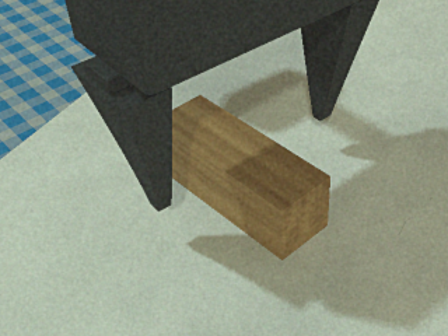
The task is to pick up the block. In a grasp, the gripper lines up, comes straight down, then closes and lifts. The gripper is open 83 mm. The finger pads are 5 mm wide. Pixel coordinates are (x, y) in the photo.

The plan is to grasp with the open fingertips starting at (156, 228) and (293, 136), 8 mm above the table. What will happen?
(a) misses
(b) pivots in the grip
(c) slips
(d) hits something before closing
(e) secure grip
e
